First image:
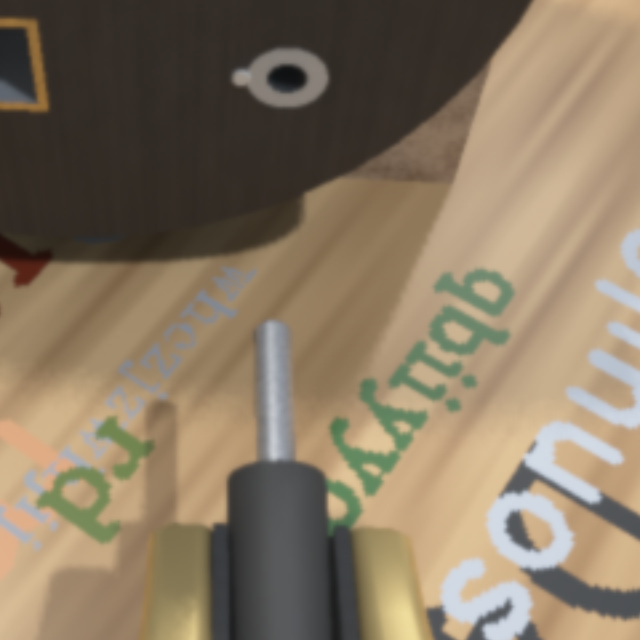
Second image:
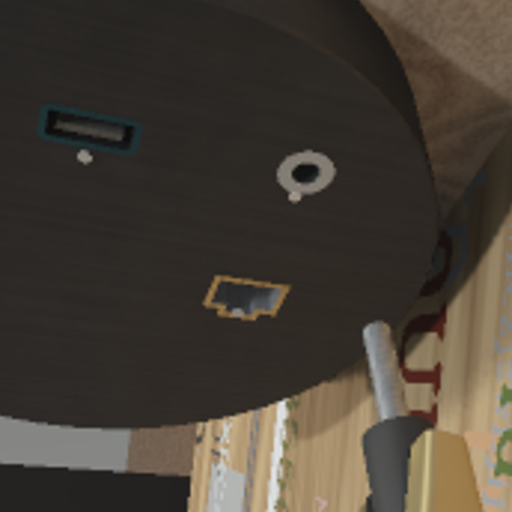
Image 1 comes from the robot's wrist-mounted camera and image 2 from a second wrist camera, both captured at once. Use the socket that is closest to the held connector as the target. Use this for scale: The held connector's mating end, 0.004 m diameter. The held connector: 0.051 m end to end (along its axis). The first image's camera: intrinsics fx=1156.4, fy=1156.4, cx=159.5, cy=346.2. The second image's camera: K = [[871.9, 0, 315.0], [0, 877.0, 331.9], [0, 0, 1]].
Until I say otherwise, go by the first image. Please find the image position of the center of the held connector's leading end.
(272, 326)

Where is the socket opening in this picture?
(287, 78)

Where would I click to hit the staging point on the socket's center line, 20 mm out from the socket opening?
(283, 218)

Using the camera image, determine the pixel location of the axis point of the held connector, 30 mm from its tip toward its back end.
(279, 598)

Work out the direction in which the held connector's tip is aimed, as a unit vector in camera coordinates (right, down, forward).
[0.03, -0.85, 0.52]

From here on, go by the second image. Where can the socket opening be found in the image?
(306, 173)

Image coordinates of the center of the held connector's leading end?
(376, 327)

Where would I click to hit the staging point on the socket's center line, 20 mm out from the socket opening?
(319, 271)

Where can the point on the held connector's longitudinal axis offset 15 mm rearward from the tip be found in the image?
(394, 416)

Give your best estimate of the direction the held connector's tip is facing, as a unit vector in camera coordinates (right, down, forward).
[-0.12, -0.79, 0.60]

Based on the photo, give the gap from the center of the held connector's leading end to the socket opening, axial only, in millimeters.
28.4 mm

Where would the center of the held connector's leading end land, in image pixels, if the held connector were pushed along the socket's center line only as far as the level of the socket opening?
(351, 184)

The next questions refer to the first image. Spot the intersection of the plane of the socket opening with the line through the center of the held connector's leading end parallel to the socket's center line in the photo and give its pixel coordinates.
(278, 126)

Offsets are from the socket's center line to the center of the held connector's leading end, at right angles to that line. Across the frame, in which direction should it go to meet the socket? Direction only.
right

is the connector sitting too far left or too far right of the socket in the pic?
too far left

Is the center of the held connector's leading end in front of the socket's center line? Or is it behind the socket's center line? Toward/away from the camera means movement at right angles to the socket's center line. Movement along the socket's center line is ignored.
Behind

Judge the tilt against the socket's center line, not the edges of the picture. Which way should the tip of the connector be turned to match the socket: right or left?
Right

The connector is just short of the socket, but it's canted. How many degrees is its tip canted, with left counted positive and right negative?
+2.7°
